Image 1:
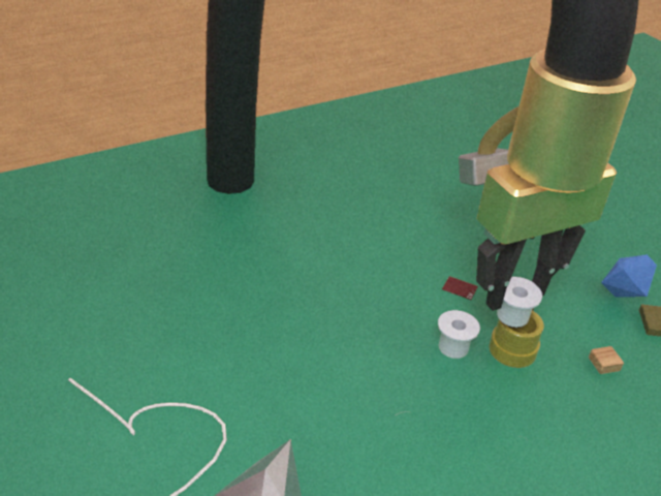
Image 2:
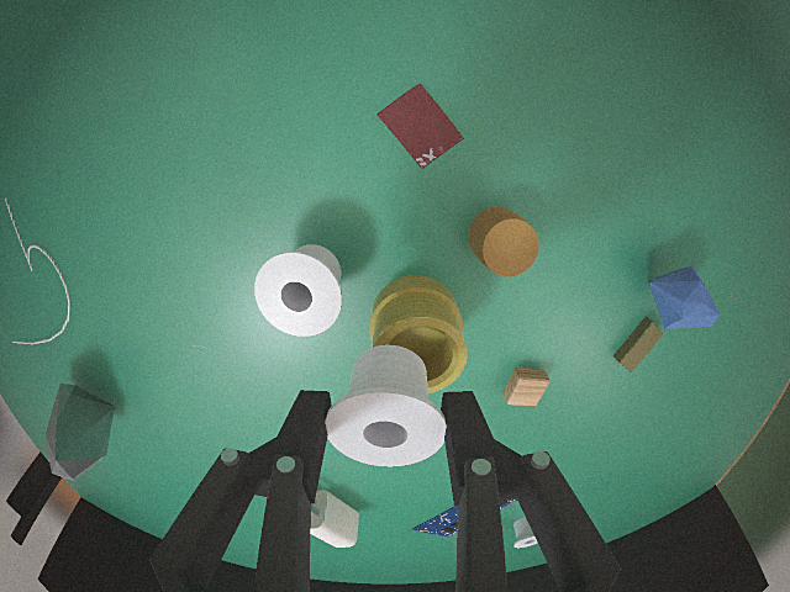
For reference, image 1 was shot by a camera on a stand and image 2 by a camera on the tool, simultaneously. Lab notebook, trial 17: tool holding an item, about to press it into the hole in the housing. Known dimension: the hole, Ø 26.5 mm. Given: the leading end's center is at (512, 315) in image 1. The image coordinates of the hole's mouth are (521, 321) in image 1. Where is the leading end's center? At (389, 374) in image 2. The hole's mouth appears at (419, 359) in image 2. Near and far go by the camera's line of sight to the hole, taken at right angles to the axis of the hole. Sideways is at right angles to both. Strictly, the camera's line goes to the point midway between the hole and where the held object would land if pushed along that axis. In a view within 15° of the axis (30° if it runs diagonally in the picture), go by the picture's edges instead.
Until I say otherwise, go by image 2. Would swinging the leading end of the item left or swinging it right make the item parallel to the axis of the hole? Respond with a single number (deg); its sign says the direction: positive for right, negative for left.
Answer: -1.3
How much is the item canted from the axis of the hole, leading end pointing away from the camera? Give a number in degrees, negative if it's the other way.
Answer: -1.8
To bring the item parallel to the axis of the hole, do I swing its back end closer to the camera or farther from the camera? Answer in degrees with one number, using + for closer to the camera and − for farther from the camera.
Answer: 1.8
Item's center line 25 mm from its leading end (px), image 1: (519, 293)
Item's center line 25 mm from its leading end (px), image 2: (385, 429)
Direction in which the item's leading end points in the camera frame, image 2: [0.03, -0.45, 0.89]
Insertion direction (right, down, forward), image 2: [0.01, -0.42, 0.91]
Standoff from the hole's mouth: 9.9 mm
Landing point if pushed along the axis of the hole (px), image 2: (389, 358)
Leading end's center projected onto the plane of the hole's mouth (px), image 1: (510, 323)
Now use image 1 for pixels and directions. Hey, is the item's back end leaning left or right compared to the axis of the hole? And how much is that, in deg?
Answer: Right, 0.5 deg
